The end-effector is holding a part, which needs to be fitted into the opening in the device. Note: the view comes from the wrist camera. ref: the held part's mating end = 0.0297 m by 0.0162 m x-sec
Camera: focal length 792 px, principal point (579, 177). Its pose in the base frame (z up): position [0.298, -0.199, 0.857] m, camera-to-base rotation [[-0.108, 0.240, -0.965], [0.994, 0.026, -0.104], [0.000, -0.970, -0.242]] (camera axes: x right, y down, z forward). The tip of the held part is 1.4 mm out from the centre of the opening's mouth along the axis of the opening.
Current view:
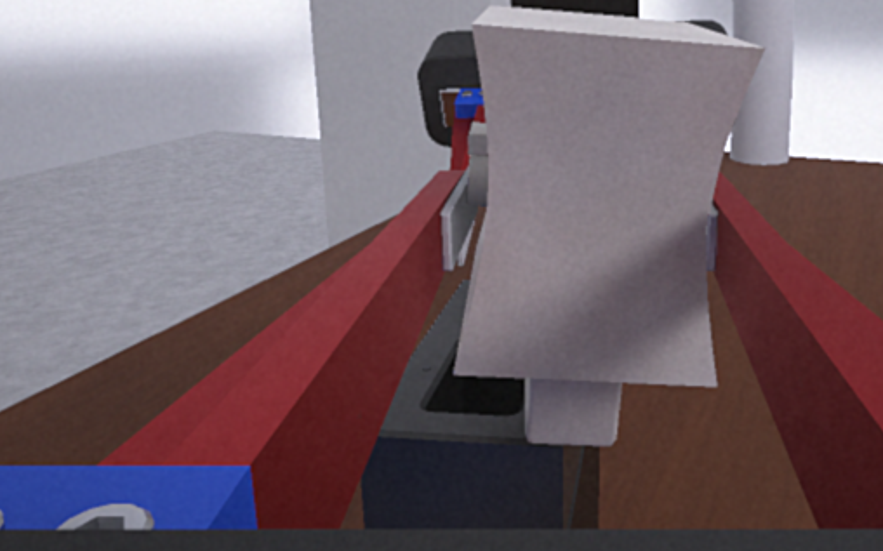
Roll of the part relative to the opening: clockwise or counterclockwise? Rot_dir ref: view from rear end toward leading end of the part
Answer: counterclockwise
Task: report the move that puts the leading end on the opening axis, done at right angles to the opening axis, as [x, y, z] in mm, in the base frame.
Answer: [-13.3, -19.0, 0.0]
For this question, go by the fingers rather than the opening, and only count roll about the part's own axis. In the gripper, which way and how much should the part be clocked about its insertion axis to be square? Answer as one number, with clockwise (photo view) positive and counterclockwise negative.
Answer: 4°
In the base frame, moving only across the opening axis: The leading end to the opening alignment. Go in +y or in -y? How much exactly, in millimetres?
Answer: -y, 19.0 mm
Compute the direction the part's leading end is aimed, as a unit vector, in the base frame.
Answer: [0.00, -0.09, -1.00]
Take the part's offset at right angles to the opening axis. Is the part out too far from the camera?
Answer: No
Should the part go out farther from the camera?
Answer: Yes
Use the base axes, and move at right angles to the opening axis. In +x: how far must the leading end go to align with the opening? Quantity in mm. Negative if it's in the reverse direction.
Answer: -13.3
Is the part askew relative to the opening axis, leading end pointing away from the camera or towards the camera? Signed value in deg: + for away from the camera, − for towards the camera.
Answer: +1
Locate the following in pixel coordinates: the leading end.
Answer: (566, 402)
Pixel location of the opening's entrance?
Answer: (486, 371)
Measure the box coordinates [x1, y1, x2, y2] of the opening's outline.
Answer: [421, 337, 541, 414]
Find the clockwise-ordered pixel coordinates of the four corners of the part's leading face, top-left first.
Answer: (527, 366), (599, 369), (613, 446), (527, 442)
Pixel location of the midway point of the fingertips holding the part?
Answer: (579, 188)
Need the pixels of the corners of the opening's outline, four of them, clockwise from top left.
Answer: (462, 337), (541, 340), (516, 414), (421, 408)
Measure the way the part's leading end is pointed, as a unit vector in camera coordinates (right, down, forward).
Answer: [-0.09, 0.97, 0.25]
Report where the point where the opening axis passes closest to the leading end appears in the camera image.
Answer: (486, 365)
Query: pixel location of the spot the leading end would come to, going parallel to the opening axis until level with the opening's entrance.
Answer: (566, 409)
